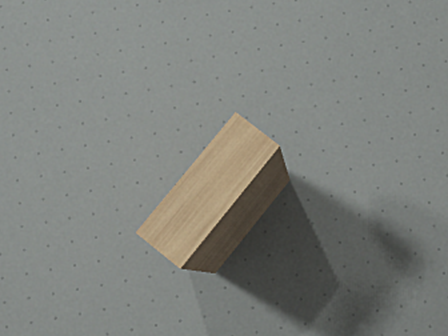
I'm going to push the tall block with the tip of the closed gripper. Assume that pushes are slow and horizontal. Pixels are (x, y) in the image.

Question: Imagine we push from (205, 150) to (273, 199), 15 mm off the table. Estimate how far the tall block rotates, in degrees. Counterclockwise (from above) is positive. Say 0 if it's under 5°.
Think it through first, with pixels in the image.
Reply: In the image, it goes mostly right.
The center of mass is at (224, 202). Projected to the push's height, it's at (231, 209).
The push's line passes above the center of mass.
Pushing right, above the center of mass, turns it clockwise.
Answer: -49
